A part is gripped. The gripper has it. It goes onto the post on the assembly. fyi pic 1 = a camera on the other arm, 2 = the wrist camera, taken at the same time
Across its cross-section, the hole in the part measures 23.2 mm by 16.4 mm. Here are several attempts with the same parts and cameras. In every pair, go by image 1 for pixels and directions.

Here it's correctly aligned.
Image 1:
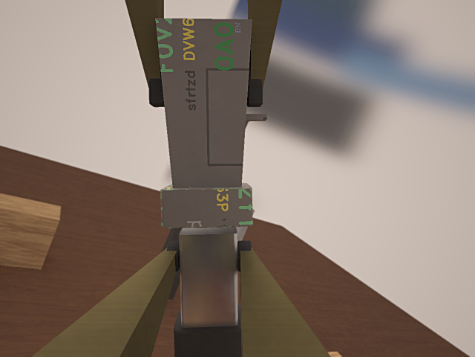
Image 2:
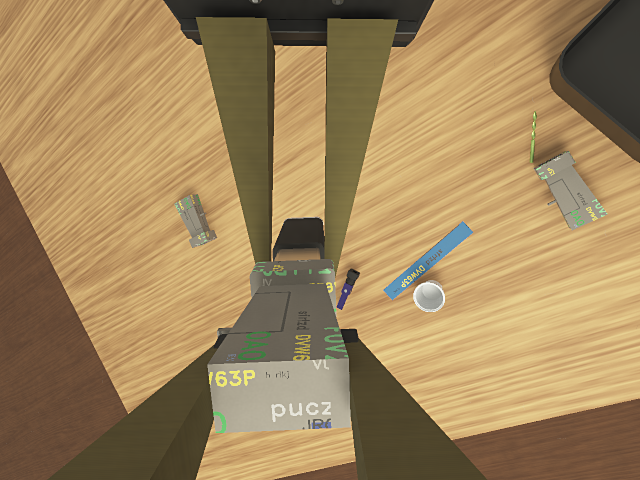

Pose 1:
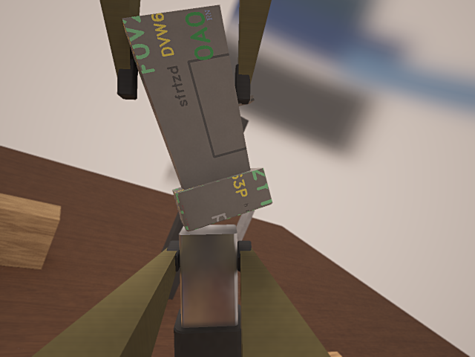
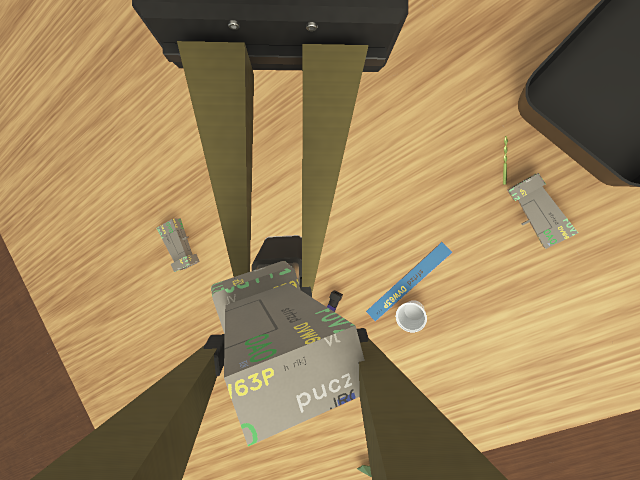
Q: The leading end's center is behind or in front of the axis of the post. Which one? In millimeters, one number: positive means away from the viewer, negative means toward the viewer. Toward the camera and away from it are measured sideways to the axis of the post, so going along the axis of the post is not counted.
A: -2
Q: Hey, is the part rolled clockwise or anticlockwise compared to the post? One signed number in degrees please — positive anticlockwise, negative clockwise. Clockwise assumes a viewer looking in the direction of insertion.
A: +13
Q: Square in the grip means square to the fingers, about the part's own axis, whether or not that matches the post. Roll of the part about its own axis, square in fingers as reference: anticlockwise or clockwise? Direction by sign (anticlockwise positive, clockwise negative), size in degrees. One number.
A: +13

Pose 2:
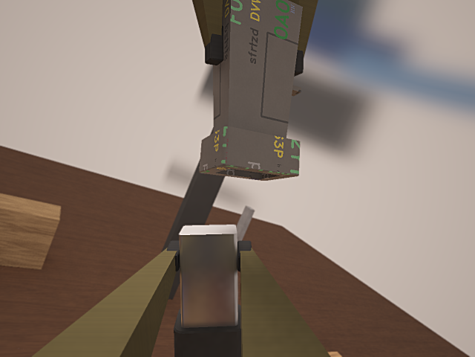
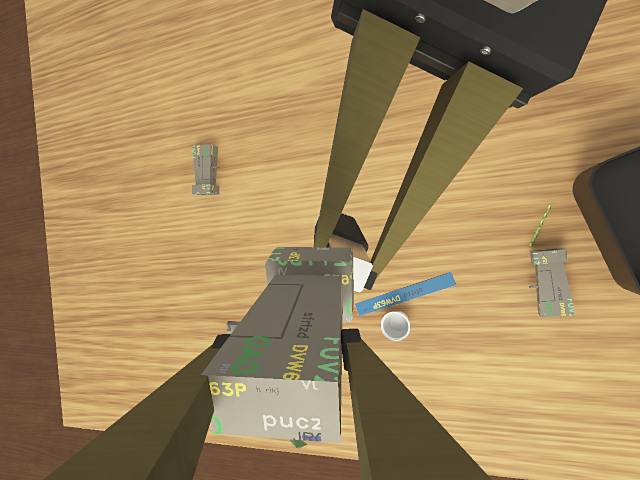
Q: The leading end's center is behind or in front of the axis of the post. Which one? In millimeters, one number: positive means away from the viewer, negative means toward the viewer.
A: +1
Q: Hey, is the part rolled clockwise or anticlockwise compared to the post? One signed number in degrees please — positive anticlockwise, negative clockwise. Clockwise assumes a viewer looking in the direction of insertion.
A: +23
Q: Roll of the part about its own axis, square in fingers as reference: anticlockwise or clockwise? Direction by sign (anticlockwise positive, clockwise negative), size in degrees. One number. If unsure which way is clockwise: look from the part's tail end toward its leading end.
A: +1

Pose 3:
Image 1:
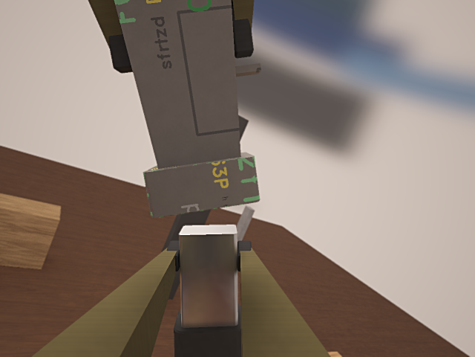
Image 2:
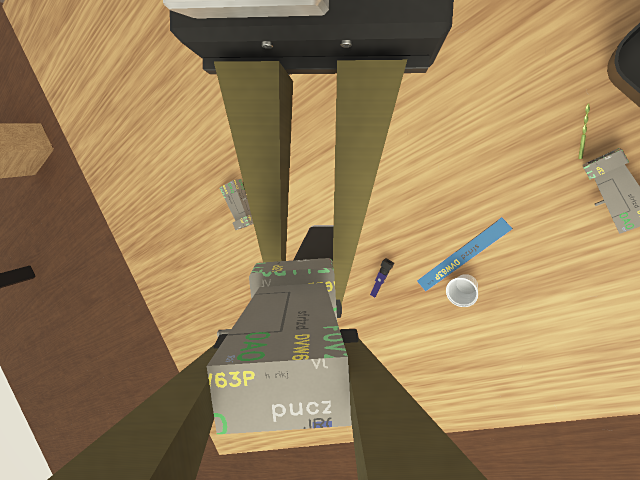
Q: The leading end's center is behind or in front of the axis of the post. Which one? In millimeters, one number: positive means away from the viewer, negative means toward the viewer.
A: -18
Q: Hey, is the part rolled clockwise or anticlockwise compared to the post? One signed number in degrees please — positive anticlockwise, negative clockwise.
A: +1
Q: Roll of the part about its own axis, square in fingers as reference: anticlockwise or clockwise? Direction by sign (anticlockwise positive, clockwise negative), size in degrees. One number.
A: +1

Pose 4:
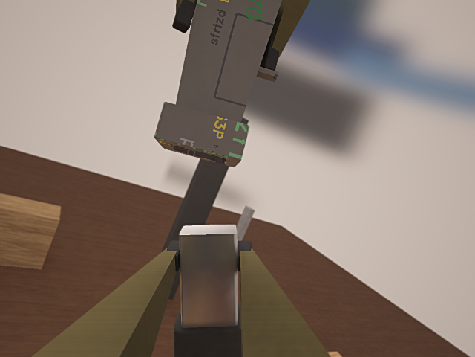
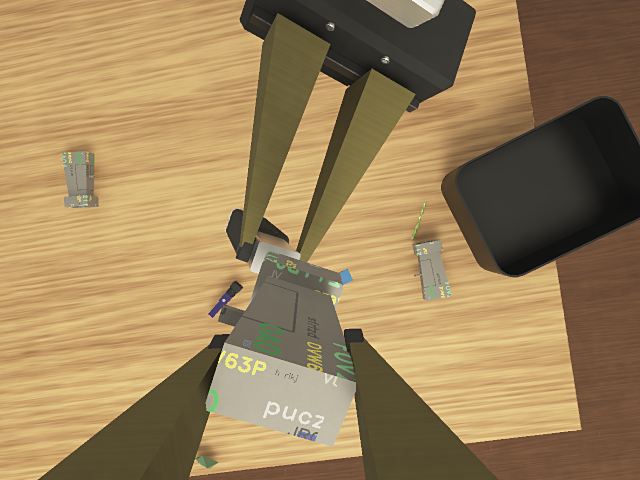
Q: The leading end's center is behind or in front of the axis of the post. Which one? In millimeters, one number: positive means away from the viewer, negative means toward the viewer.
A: +4
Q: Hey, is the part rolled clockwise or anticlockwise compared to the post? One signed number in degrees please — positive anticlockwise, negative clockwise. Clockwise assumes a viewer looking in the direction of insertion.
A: +2
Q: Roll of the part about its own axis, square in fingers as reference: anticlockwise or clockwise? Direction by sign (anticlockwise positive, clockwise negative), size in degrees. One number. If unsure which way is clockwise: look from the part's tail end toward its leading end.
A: -21
